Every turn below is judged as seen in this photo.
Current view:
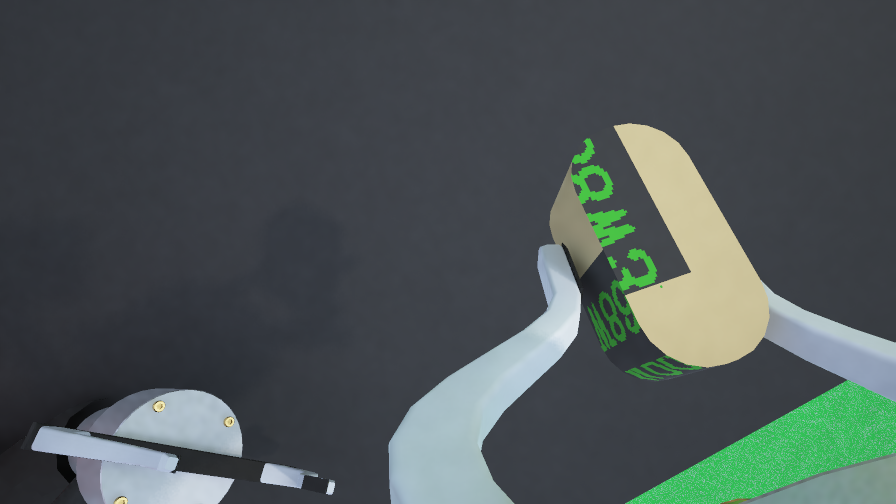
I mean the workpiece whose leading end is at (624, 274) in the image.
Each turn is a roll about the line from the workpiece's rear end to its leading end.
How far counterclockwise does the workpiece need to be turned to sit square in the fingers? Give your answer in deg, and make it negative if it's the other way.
-19
